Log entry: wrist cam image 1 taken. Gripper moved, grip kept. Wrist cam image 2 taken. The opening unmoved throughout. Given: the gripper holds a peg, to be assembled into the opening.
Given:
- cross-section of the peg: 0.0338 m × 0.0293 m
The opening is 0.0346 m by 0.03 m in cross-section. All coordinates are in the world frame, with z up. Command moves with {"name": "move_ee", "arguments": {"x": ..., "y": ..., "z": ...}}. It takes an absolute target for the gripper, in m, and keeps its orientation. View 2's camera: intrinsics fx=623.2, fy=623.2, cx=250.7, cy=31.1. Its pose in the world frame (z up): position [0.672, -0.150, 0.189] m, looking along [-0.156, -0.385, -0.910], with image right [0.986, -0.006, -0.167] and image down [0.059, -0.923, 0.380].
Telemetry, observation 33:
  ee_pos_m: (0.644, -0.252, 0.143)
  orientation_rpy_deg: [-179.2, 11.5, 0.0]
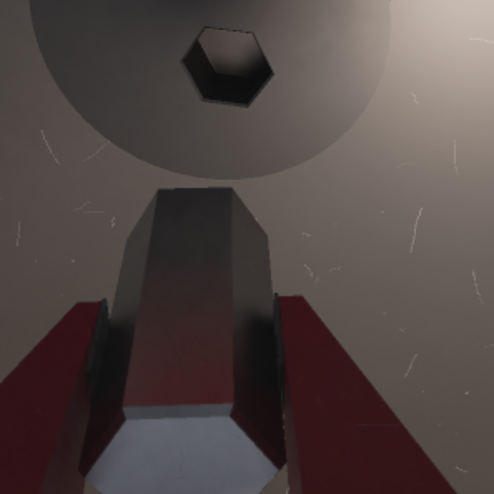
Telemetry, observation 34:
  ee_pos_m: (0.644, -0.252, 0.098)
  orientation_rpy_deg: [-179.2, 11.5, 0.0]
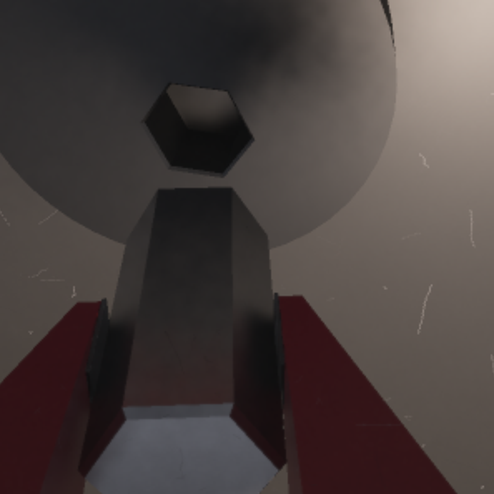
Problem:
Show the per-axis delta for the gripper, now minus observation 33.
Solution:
(0.000, 0.000, -0.045)

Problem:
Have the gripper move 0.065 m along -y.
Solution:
{"name": "move_ee", "arguments": {"x": 0.644, "y": -0.317, "z": 0.098}}

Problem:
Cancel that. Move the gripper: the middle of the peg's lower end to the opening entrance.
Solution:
{"name": "move_ee", "arguments": {"x": 0.632, "y": -0.252, "z": 0.053}}

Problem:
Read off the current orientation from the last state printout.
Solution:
[-179.2, 11.5, 0.0]
